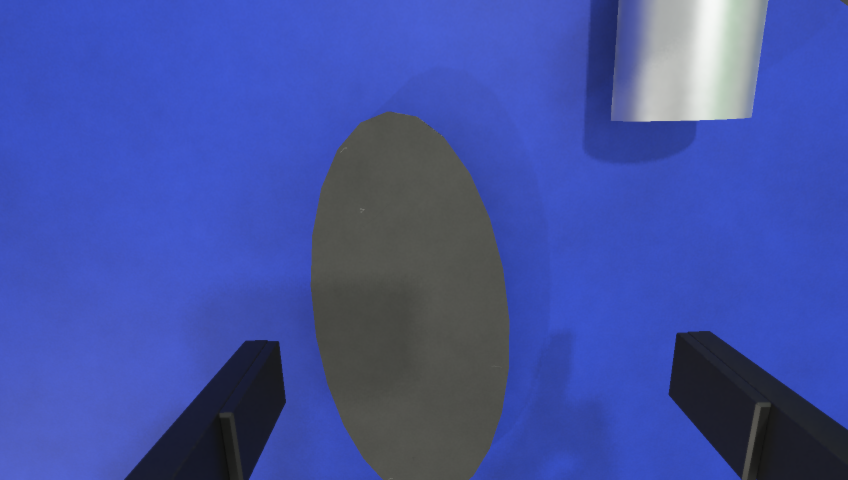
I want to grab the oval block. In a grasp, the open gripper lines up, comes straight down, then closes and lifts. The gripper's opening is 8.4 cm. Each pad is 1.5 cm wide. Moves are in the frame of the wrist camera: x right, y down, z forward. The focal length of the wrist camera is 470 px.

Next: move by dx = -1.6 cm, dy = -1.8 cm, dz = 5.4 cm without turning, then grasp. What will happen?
It's held firmly, and lifts cleanly.

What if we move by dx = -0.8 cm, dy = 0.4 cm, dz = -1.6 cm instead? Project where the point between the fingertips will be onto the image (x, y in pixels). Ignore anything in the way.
[442, 413]

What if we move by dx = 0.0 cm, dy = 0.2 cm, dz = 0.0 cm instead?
[476, 374]

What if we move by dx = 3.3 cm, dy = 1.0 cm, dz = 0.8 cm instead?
[612, 398]

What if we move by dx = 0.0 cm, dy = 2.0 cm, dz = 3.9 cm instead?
[462, 397]

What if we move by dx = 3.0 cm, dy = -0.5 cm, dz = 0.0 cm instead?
[615, 344]

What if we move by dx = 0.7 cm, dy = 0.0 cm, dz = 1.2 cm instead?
[500, 354]
